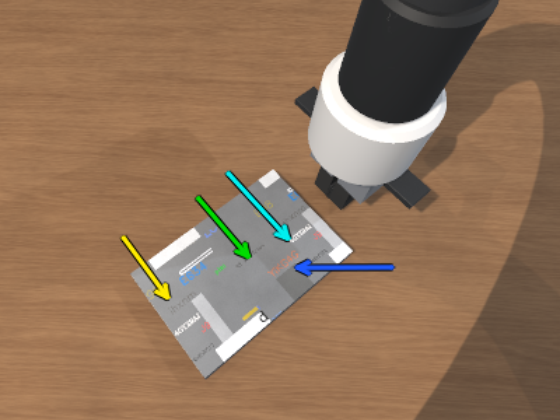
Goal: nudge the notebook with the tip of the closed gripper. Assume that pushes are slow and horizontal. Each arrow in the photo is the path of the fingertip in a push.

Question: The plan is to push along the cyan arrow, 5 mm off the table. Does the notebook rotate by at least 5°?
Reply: Yes
